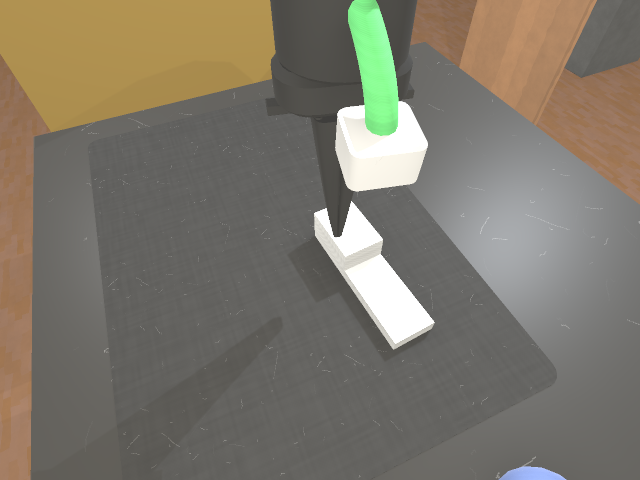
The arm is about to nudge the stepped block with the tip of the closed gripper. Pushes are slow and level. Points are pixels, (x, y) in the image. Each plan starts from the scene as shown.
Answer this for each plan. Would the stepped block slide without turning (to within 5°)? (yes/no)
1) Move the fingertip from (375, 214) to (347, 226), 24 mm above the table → no
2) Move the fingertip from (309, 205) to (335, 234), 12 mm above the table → yes
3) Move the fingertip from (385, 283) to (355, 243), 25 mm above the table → yes
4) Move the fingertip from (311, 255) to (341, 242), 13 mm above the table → no
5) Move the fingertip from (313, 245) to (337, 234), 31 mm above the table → no
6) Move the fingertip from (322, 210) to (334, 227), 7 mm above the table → yes
